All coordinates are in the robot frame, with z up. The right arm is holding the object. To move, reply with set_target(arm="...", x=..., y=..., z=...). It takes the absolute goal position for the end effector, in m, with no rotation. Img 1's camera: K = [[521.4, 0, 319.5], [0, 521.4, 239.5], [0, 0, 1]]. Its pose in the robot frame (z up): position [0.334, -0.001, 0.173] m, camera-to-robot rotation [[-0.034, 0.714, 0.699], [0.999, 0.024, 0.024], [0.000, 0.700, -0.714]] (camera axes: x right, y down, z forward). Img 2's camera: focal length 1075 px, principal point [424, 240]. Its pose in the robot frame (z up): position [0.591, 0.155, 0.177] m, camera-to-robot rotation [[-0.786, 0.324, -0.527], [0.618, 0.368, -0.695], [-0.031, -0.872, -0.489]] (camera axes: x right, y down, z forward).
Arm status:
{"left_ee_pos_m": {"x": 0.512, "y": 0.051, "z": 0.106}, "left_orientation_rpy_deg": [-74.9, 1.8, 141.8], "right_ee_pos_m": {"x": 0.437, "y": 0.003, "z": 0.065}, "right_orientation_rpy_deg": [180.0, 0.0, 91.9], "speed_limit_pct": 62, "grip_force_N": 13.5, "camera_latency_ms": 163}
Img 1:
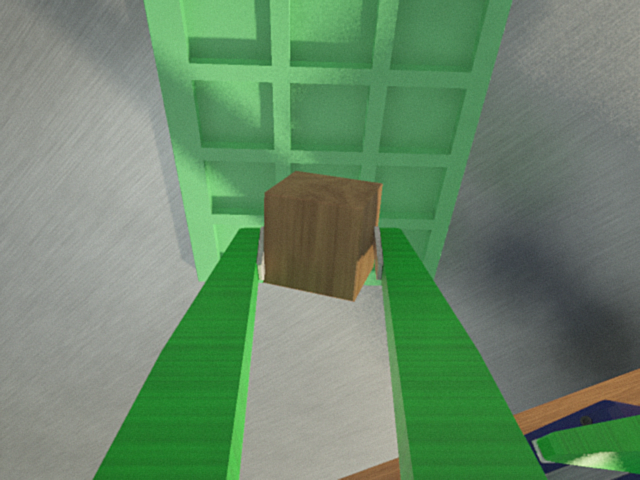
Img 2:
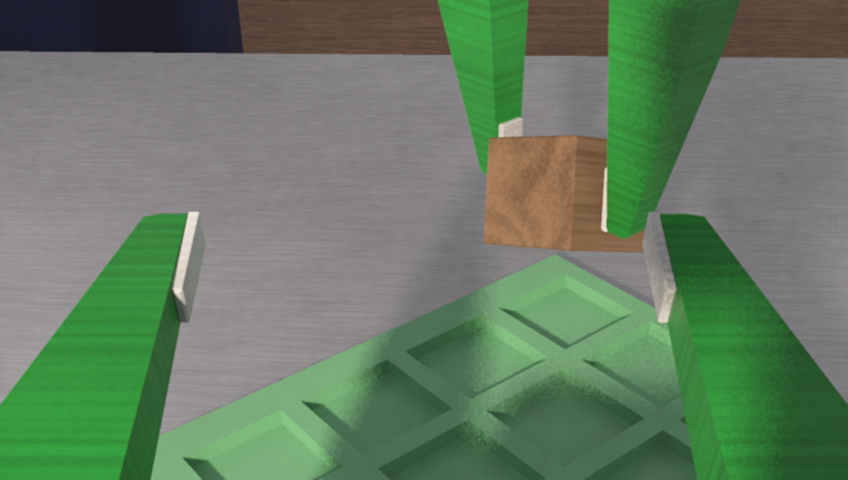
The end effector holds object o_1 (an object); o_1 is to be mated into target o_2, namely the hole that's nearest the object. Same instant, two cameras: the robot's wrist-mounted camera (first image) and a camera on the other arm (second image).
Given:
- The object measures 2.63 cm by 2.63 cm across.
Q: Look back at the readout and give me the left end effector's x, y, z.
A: {"x": 0.512, "y": 0.051, "z": 0.106}
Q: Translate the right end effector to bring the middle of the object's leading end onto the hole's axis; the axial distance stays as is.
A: set_target(arm="right", x=0.433, y=0.001, z=0.065)
